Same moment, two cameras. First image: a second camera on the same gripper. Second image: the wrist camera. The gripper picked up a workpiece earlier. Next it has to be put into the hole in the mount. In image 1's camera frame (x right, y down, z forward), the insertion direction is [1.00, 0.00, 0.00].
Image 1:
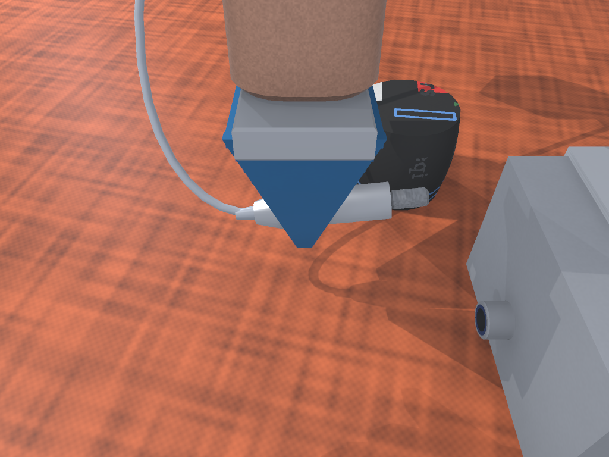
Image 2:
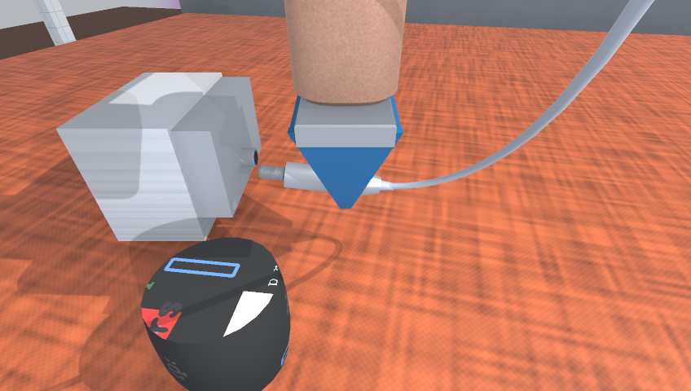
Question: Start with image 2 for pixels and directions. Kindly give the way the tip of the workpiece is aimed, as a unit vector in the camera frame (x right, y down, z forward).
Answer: [-0.99, -0.11, -0.08]

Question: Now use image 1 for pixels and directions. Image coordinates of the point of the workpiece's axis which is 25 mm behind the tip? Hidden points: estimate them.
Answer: [341, 204]

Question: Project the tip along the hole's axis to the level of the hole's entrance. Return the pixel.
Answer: [464, 196]

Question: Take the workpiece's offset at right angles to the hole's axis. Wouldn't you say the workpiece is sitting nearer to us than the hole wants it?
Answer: No

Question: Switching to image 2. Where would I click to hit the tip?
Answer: [259, 171]

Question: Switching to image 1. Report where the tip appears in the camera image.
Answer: [428, 196]

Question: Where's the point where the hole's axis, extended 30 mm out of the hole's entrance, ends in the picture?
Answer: [365, 319]

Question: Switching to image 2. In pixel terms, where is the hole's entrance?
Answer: [256, 157]

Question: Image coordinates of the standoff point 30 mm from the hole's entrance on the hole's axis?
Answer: [314, 157]

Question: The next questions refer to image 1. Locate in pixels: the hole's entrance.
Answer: [480, 319]

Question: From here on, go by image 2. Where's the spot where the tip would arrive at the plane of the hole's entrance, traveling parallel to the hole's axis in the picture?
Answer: [233, 171]

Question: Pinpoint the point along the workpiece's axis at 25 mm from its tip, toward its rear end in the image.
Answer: [319, 178]

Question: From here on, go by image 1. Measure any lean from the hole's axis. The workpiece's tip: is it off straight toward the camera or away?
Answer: Toward, by 6°.

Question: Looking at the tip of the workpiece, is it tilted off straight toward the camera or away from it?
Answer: Toward
